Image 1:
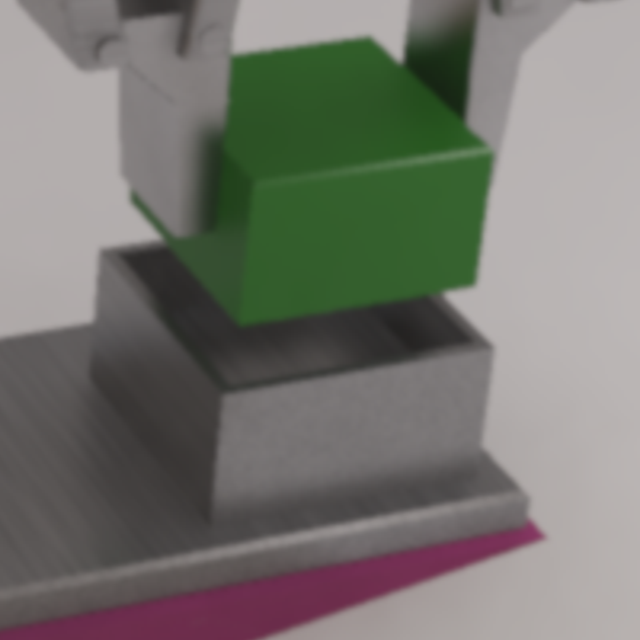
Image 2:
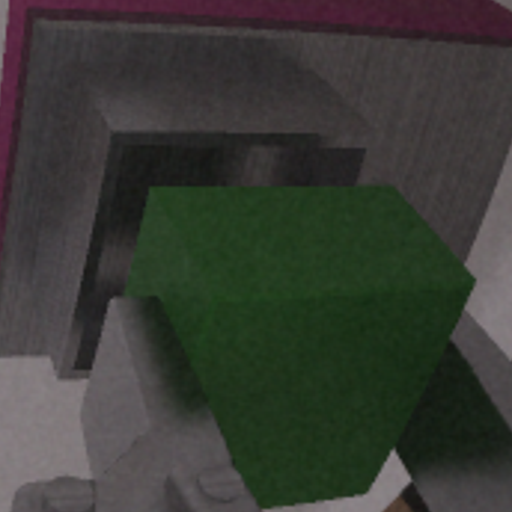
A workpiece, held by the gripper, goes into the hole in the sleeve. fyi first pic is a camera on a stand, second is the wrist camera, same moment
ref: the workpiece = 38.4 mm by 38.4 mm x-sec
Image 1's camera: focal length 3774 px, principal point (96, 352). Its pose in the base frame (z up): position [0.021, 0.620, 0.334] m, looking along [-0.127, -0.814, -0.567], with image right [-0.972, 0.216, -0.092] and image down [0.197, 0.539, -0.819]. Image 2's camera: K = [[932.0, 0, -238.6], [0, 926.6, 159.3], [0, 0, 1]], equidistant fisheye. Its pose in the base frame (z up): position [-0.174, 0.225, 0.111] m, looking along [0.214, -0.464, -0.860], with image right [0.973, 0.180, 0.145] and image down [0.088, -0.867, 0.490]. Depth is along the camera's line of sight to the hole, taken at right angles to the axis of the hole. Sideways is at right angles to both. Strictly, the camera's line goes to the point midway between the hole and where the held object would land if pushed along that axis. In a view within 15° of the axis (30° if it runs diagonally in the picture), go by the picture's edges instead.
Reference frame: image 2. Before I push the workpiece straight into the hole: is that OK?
Yes. It's lined up and straight, so guide it straight in.
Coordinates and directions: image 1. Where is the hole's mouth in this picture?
(293, 297)
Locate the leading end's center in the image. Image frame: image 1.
(299, 246)
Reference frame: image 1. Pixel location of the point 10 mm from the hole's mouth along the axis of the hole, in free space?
(300, 238)
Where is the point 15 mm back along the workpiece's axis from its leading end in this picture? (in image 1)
(309, 156)
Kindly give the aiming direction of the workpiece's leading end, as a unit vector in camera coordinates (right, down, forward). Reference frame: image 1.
[-0.07, 0.86, 0.51]
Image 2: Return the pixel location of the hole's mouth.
(221, 263)
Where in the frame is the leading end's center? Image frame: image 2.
(242, 299)
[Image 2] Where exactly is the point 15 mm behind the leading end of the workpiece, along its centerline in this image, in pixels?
(282, 370)
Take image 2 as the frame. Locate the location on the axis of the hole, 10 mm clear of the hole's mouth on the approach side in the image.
(245, 305)
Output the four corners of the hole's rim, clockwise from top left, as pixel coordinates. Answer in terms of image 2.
(124, 145), (367, 147), (292, 356), (73, 370)
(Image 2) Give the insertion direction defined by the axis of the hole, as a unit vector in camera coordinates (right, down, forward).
[0.03, -0.50, 0.87]
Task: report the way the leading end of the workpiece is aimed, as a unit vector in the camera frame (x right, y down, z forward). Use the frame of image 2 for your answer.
[0.03, -0.50, 0.87]
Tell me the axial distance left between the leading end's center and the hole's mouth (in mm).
8.7
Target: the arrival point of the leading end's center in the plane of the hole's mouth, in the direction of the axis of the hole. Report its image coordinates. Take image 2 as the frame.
(220, 264)
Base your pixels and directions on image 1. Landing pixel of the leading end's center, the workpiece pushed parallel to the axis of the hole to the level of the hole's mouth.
(294, 297)
